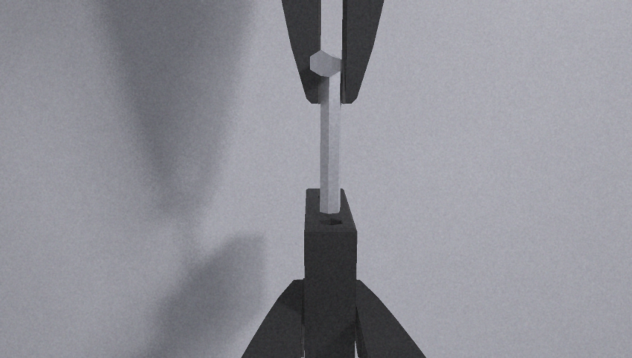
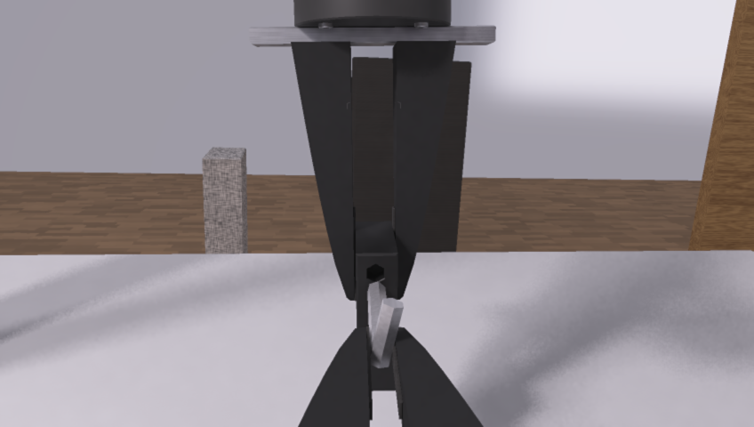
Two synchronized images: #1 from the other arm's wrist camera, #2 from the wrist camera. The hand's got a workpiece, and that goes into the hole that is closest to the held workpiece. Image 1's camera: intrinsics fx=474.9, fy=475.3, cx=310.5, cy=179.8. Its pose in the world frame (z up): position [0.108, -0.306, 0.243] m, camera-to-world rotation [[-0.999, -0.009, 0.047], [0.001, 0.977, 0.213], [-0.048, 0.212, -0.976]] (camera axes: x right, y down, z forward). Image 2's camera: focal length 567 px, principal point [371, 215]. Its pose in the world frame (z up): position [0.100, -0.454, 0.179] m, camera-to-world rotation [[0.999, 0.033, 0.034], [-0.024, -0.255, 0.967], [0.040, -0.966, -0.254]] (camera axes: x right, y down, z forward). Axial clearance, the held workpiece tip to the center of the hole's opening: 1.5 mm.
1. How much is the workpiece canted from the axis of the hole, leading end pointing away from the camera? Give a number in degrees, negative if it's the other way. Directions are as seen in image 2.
0

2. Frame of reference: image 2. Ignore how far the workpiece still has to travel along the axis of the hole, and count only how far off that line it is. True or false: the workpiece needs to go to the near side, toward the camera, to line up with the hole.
True

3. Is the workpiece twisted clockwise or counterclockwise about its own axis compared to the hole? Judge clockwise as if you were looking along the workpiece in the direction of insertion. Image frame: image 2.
Clockwise

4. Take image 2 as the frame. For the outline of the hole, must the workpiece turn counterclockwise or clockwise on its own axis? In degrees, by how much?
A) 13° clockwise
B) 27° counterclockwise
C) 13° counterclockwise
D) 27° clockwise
C
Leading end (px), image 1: [329, 212]
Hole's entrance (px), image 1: [331, 221]
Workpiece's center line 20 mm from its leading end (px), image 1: [330, 147]
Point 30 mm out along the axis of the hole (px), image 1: [331, 120]
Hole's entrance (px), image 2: [375, 273]
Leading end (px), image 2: [376, 289]
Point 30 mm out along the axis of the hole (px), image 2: [378, 310]
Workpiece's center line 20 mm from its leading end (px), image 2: [378, 314]
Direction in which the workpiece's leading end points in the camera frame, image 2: [-0.02, -0.28, 0.96]
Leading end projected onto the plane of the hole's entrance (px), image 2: [376, 287]
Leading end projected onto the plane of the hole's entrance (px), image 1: [329, 216]
